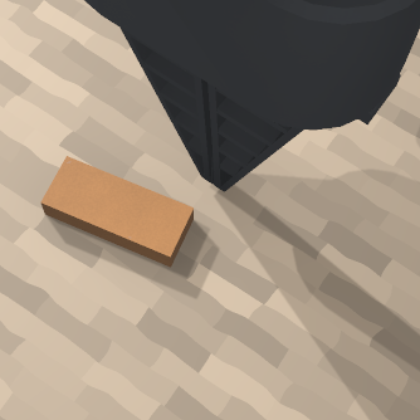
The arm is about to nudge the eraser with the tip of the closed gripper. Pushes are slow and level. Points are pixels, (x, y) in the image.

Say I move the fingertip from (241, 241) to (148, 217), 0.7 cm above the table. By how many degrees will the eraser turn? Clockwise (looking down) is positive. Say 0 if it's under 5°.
0
